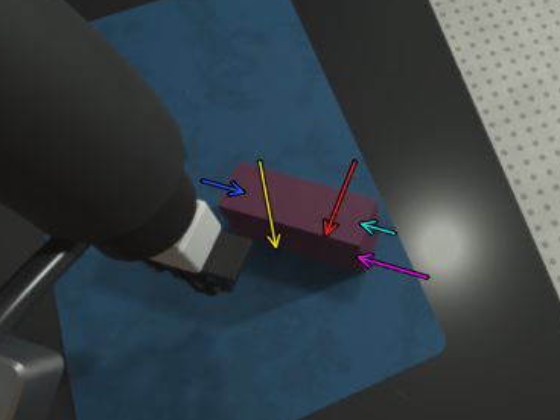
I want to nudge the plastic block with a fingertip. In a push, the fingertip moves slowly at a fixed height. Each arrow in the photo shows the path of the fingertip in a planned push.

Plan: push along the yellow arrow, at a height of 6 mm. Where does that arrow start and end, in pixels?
From (259, 161) to (275, 247)

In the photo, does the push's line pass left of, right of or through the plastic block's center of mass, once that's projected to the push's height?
Left of it

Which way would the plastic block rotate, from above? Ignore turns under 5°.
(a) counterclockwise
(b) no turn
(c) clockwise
a
